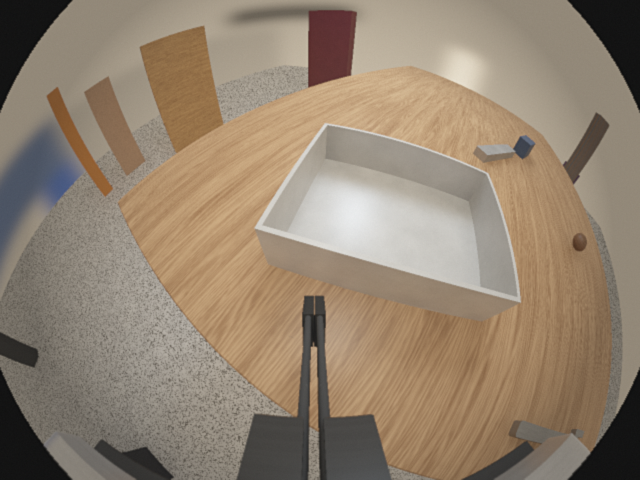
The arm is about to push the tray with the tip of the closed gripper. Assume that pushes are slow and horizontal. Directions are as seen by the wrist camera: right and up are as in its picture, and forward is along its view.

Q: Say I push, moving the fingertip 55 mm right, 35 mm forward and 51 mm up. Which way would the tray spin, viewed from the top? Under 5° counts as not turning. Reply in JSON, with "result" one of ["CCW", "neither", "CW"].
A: {"result": "neither"}

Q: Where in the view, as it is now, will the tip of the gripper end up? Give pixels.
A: (382, 234)

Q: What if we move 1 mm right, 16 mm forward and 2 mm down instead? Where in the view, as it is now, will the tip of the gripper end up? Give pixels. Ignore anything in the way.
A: (315, 306)

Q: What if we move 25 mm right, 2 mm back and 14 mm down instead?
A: (351, 331)

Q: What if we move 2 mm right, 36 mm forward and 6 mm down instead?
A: (317, 303)
